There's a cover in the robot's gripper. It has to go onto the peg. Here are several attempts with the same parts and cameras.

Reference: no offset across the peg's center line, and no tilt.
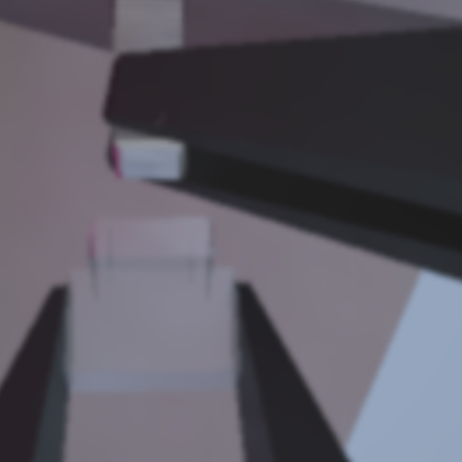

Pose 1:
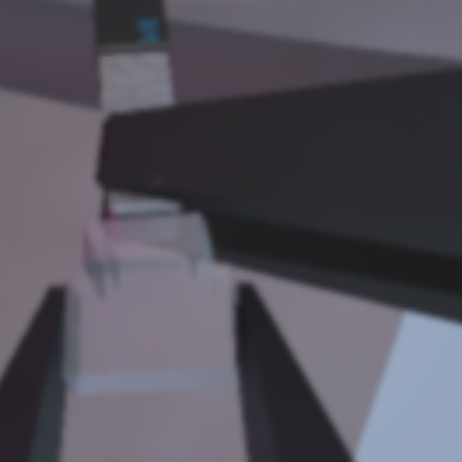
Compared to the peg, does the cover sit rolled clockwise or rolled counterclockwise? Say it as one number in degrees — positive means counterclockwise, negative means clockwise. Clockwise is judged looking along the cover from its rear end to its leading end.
9

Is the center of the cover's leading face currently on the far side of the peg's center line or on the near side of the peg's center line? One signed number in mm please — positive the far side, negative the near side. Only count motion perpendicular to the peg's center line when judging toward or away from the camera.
0.4

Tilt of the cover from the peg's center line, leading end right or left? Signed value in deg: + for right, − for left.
4

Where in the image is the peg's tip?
[147, 226]

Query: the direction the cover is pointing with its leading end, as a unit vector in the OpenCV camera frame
[-0.01, -0.87, 0.49]
